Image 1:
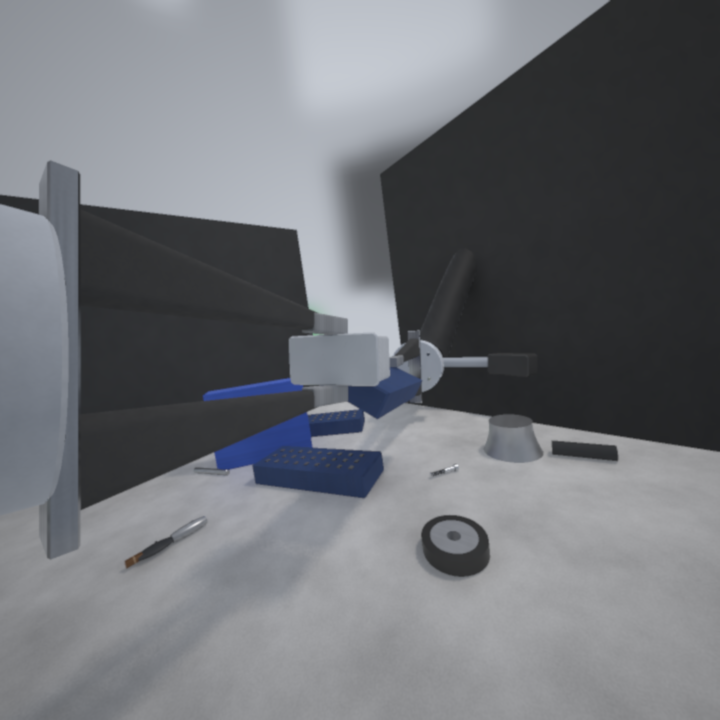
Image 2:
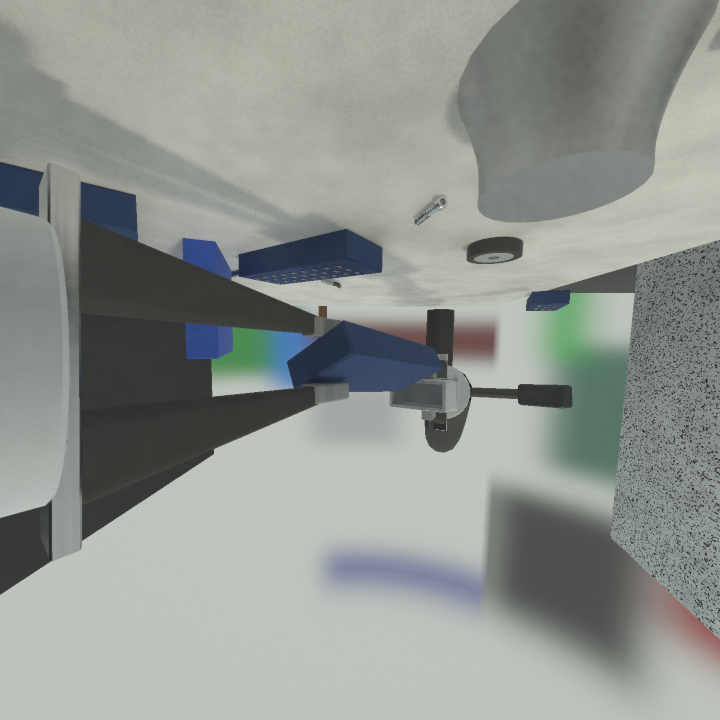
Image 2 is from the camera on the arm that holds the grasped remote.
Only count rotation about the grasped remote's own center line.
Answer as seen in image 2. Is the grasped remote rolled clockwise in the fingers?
no
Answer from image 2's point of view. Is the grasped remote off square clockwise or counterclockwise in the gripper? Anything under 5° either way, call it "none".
counterclockwise
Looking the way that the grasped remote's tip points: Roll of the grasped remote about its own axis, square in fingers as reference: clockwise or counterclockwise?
counterclockwise
